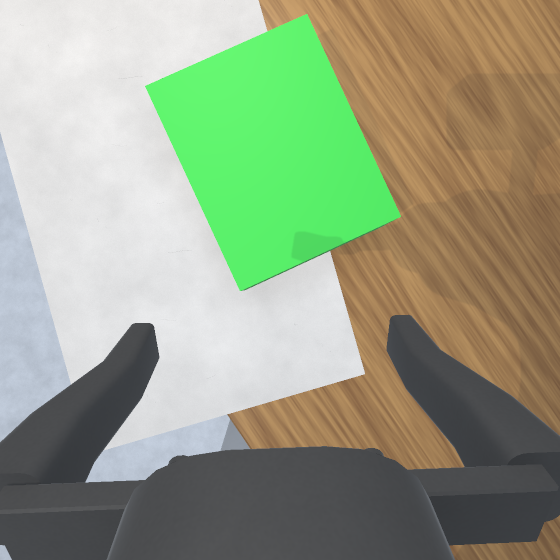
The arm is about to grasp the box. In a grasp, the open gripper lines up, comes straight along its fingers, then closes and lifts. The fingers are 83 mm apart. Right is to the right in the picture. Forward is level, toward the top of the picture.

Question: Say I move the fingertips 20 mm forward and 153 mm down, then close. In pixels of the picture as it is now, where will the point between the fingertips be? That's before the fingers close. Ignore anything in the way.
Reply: (272, 283)

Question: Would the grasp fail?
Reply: Yes.

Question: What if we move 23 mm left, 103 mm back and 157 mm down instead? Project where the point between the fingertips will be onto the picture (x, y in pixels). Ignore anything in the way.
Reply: (241, 444)

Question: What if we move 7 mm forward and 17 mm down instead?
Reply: (273, 314)

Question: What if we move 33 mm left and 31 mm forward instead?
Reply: (182, 252)

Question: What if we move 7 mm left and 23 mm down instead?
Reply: (257, 330)

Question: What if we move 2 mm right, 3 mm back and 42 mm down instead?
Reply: (276, 333)

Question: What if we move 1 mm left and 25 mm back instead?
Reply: (270, 408)

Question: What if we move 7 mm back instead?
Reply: (273, 357)

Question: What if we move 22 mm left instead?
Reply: (211, 338)
